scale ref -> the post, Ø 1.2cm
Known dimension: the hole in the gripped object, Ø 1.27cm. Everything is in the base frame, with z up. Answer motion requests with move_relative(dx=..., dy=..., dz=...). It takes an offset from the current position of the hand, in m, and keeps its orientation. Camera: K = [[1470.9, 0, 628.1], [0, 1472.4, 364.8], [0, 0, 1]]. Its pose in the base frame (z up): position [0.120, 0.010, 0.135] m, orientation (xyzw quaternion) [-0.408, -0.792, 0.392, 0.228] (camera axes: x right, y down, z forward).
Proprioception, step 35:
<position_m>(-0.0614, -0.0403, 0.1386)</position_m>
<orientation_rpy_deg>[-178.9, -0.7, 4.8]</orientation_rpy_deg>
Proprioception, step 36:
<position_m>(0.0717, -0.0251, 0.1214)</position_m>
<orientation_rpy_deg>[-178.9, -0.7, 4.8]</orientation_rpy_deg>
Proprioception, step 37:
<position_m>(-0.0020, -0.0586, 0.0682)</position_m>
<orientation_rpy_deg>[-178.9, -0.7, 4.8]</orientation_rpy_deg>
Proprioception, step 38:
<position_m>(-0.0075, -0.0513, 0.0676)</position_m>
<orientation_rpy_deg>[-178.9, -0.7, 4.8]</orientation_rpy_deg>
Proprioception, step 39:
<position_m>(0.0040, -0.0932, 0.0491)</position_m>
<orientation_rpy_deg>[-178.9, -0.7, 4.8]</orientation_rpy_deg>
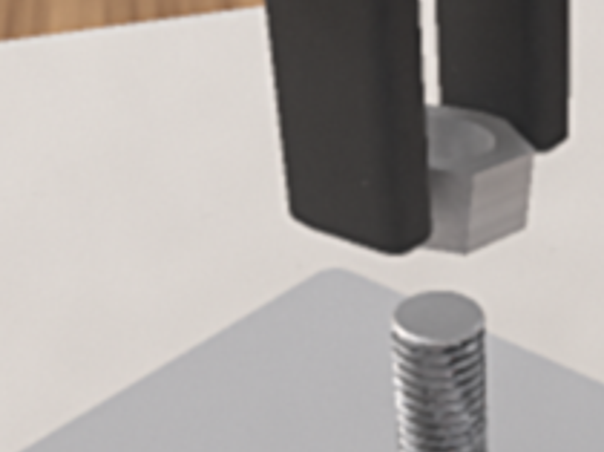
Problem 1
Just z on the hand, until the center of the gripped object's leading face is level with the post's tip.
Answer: move_relative(dx=0.0000, dy=0.0000, dz=-0.0132)

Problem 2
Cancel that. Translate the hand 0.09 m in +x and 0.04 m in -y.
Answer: move_relative(dx=0.0900, dy=-0.0400, dz=0.0000)

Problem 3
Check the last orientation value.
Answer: [-178.9, -0.7, 4.8]
